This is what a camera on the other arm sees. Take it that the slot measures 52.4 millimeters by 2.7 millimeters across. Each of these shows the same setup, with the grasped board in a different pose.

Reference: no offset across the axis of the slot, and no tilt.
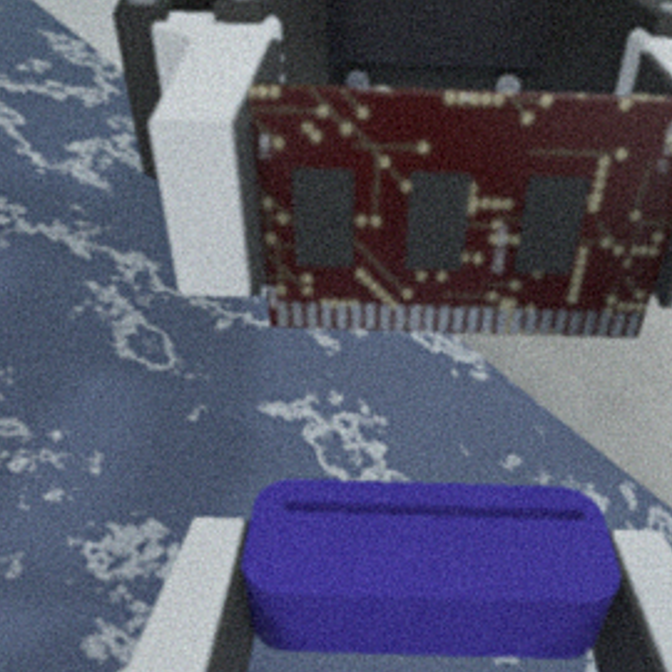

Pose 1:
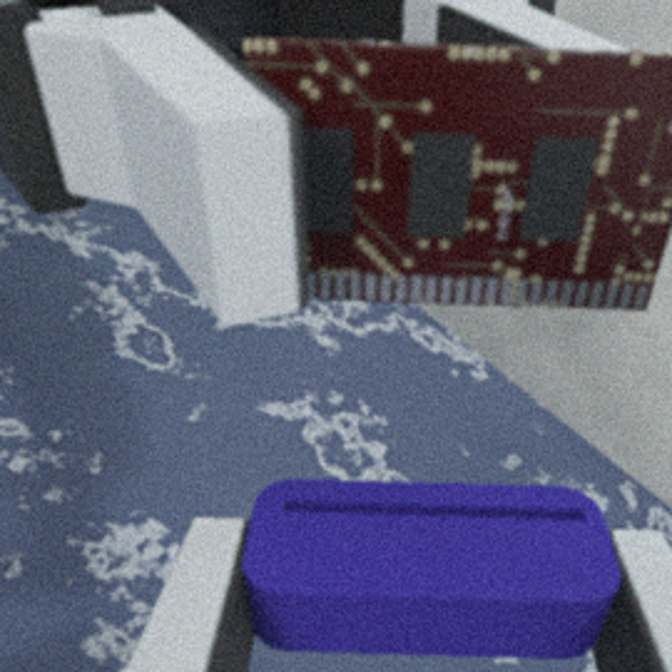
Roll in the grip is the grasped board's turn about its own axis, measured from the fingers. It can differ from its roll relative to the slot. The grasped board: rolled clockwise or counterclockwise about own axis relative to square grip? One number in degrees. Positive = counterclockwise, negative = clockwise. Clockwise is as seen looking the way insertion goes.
-27
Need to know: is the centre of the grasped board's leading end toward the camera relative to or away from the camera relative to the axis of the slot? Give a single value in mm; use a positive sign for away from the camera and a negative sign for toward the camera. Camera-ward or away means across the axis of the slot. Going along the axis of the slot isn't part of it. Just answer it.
0
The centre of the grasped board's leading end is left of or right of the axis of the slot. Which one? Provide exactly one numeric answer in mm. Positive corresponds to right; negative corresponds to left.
0
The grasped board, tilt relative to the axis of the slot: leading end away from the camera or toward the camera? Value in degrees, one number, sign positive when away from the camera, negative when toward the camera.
0
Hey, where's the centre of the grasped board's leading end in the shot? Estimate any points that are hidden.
(456, 302)
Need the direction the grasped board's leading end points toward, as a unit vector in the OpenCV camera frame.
[-0.03, 0.70, 0.71]

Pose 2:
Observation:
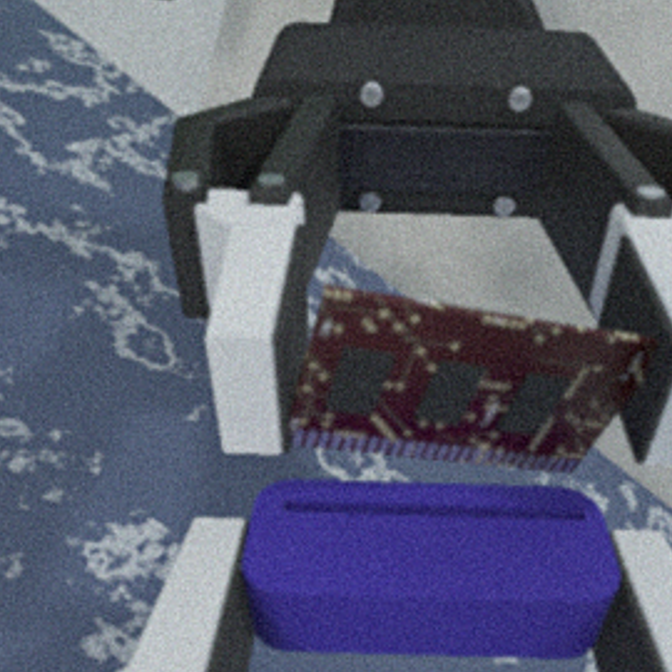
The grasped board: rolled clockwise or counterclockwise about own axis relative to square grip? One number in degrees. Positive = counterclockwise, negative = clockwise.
8
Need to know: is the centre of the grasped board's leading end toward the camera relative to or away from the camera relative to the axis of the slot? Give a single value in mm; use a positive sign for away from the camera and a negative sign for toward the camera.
3
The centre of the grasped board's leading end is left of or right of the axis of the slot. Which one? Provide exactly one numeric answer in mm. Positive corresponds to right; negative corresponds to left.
-1
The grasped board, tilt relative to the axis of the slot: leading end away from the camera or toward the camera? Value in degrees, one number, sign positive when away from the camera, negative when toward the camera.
6
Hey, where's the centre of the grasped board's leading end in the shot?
(434, 457)
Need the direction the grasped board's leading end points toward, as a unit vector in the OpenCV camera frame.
[-0.28, 0.58, 0.77]

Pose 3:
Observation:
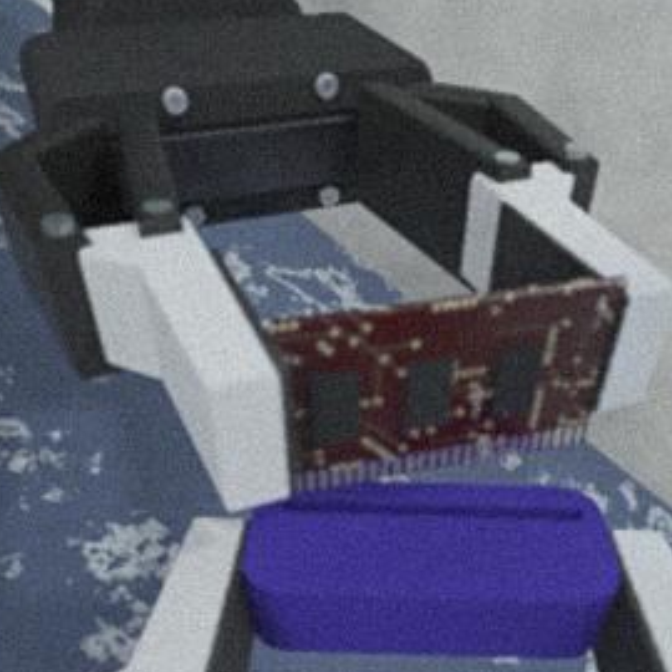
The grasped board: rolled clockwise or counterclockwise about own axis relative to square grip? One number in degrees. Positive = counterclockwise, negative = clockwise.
-7
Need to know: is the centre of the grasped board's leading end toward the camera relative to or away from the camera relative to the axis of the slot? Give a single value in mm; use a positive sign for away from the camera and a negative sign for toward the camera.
0
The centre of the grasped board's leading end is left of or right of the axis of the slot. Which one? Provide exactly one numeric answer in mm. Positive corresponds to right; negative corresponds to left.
0
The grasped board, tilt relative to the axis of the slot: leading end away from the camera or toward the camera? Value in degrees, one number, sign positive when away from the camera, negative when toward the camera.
0
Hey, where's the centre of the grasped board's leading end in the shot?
(439, 465)
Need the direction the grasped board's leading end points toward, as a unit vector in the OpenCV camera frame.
[-0.03, 0.70, 0.71]

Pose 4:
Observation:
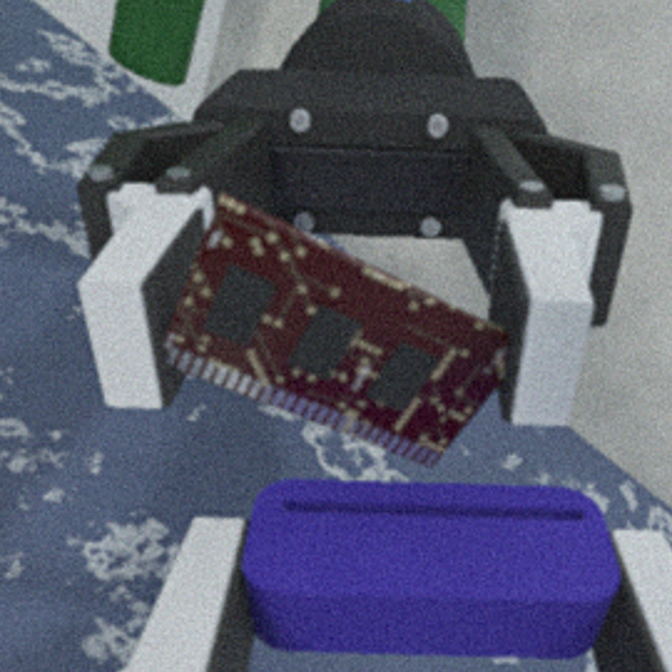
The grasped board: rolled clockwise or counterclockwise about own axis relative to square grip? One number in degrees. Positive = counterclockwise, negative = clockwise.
4
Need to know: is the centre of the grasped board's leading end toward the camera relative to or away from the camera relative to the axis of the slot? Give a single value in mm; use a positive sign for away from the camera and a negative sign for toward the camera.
11
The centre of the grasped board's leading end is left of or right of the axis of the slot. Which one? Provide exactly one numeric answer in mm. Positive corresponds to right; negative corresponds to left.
-23
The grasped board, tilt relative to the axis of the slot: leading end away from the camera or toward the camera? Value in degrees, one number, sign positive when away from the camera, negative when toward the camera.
1
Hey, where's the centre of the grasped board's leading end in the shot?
(303, 416)
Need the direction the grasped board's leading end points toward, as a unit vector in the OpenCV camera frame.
[-0.48, 0.60, 0.64]

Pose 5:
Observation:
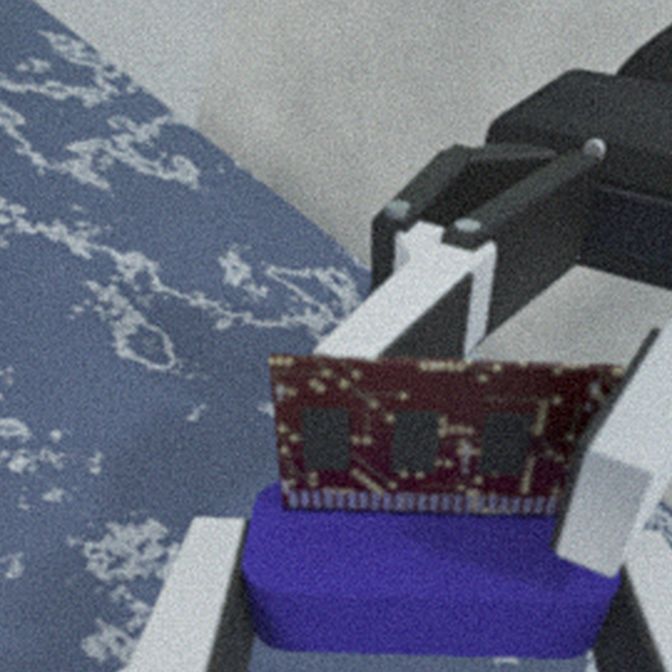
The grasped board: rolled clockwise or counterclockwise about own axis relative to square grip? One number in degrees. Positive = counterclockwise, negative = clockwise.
30
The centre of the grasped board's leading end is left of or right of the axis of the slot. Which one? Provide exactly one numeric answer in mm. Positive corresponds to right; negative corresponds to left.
-1
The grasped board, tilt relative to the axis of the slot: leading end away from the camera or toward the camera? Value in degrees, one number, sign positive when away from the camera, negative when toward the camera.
0
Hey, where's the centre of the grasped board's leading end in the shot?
(430, 508)
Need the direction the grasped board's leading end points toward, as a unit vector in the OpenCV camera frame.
[-0.03, 0.70, 0.71]

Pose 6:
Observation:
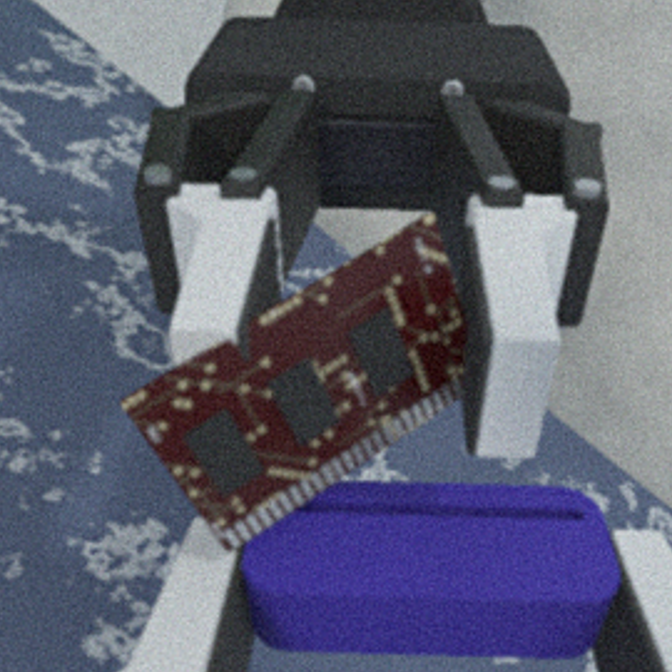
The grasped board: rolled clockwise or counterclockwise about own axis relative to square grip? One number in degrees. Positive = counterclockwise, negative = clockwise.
31
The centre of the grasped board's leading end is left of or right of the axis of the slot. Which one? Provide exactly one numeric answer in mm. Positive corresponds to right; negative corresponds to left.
-13
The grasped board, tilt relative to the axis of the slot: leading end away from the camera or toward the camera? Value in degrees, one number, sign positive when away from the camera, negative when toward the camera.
-1
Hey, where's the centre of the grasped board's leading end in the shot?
(359, 463)
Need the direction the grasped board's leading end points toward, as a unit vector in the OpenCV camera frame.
[0.34, 0.69, 0.64]

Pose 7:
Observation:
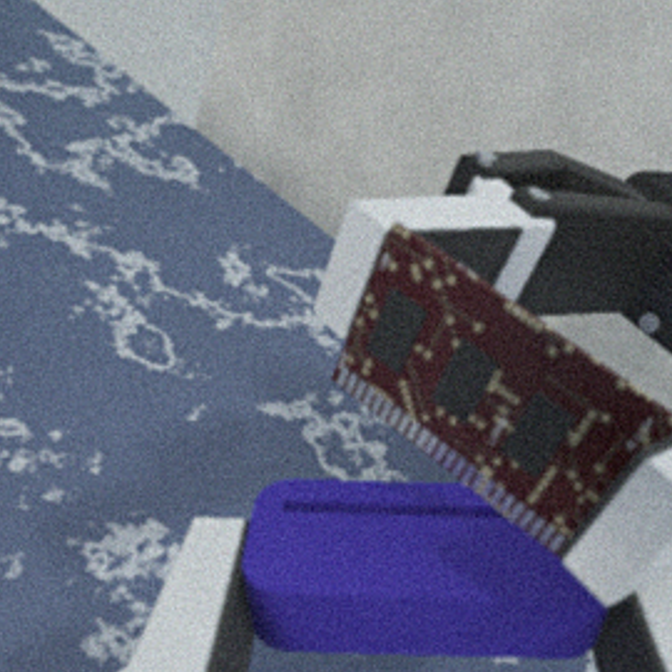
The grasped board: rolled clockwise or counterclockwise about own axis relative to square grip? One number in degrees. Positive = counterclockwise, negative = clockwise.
12
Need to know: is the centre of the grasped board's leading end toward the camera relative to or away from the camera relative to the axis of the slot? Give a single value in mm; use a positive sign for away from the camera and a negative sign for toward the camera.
3
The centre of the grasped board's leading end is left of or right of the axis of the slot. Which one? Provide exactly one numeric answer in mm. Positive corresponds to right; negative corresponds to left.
1
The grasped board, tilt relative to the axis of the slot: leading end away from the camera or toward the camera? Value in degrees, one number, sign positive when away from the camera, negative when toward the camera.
-4
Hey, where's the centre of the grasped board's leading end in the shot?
(445, 466)
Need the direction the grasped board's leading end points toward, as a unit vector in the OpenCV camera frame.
[-0.35, 0.67, 0.65]
